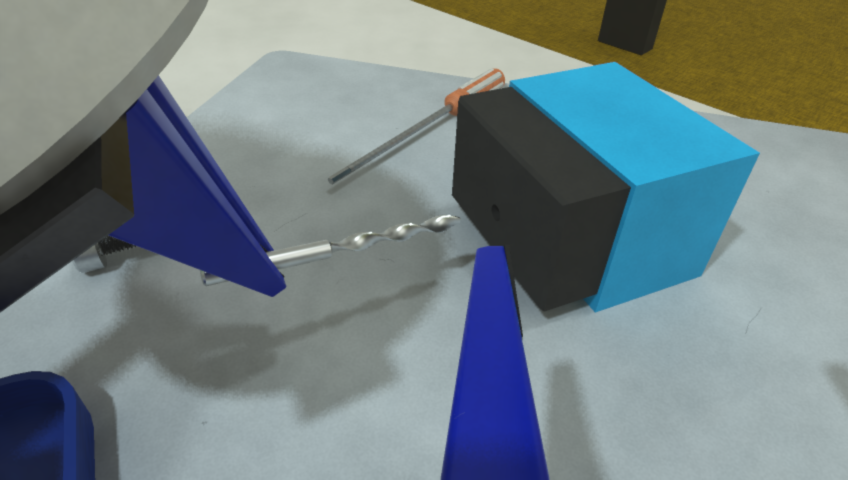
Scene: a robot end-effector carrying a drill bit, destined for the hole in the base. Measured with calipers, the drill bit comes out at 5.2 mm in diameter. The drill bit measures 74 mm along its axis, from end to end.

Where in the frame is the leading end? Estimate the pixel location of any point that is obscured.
(456, 220)

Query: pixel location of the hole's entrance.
(495, 212)

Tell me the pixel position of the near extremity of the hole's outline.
(499, 211)

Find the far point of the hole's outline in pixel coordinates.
(492, 213)

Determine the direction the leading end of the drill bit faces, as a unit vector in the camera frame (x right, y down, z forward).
[0.87, -0.20, 0.45]

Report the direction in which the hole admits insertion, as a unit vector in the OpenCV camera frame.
[0.92, -0.24, 0.31]

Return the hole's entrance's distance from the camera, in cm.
18.4 cm

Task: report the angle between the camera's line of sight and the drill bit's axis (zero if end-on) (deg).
59.8

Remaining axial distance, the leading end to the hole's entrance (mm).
15.3 mm

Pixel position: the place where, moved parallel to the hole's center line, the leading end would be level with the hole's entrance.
(500, 209)

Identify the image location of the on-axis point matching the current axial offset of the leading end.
(452, 224)

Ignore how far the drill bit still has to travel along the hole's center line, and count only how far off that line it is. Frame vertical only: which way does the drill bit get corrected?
Toward the bottom

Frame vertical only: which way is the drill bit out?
Toward the top

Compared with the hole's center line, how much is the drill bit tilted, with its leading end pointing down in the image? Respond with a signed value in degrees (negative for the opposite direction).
1.8

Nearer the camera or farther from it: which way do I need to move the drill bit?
Farther from it.

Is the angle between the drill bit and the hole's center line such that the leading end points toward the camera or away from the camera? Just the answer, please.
Away

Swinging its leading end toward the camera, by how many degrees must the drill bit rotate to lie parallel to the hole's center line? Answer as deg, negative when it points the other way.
8.3

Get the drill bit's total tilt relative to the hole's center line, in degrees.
8.4
